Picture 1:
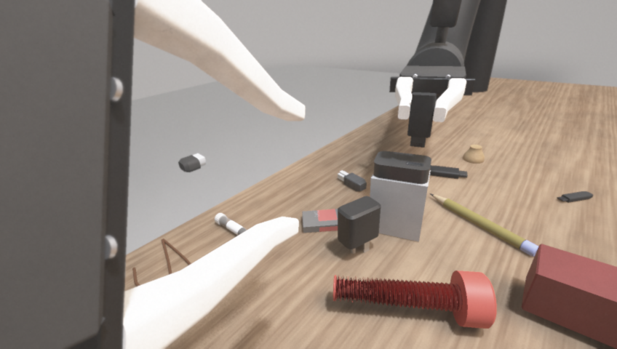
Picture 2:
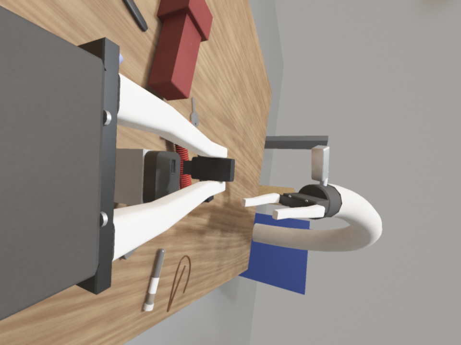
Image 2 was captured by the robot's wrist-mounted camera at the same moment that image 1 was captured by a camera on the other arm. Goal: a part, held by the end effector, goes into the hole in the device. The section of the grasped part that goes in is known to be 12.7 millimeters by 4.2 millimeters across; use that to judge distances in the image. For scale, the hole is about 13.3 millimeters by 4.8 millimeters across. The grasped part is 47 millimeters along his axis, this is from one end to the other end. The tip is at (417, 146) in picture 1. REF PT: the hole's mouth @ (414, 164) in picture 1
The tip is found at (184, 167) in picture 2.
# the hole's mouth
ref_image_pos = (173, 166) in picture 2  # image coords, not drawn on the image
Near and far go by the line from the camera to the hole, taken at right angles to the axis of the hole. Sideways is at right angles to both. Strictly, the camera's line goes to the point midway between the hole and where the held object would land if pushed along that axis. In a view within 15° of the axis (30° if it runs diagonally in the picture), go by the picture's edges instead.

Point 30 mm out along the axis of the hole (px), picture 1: (418, 133)
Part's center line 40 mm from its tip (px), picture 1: (423, 102)
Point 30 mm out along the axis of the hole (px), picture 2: (200, 168)
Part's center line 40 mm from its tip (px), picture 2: (224, 169)
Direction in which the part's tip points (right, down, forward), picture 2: [-0.92, -0.06, 0.39]
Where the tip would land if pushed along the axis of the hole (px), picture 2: (170, 166)
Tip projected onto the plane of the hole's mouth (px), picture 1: (415, 161)
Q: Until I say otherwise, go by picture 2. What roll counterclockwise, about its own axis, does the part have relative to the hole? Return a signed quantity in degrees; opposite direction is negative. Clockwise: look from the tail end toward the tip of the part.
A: 0.0
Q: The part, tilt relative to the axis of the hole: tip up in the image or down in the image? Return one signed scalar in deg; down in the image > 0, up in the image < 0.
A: 0.0
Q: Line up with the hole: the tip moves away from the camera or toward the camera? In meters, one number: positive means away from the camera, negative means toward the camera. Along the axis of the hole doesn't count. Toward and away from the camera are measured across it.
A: 0.0047
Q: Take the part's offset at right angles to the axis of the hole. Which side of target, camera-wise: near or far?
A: Near.
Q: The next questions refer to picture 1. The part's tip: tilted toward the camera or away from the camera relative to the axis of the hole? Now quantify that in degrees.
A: 0.0°
